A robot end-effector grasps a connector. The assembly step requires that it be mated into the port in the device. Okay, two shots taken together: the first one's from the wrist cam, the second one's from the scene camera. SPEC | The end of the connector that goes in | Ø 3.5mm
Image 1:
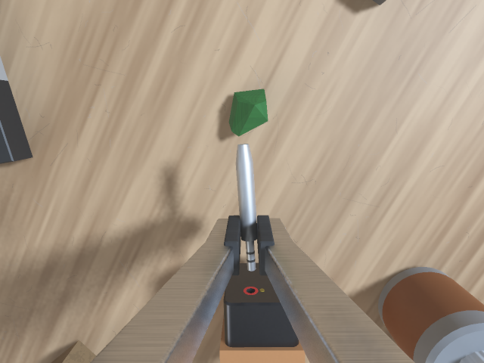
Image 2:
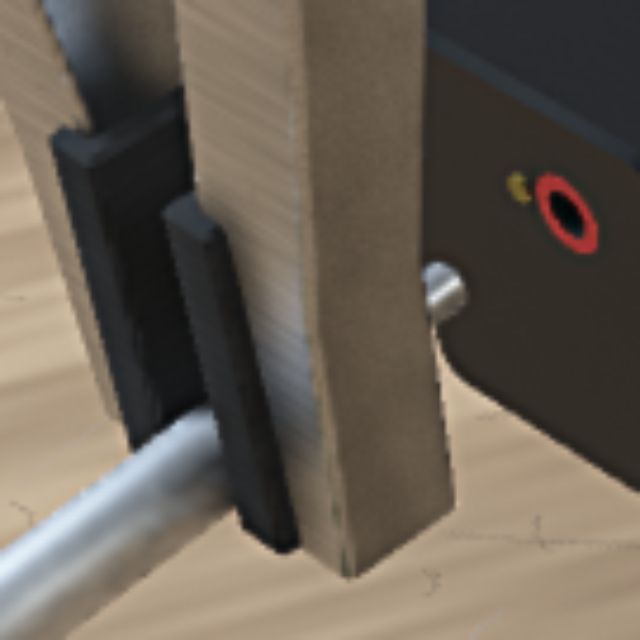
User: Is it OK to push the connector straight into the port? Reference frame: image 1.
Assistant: No. Tilt the connector's back end 3° to the right, pivoting on its tip. Then guide it straight in.
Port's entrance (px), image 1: [250, 290]
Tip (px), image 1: [251, 270]
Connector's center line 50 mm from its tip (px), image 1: [243, 149]
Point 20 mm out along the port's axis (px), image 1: [250, 246]
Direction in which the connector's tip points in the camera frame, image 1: [0.07, 0.98, 0.21]
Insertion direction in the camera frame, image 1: [0.02, 0.98, 0.22]
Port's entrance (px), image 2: [567, 214]
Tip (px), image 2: [454, 280]
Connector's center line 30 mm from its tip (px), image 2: [112, 535]
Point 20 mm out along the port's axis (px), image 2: [341, 366]
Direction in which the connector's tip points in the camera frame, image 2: [0.62, -0.51, 0.59]
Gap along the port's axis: 9.8 mm
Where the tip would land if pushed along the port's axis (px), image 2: [562, 207]
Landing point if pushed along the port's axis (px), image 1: [251, 291]
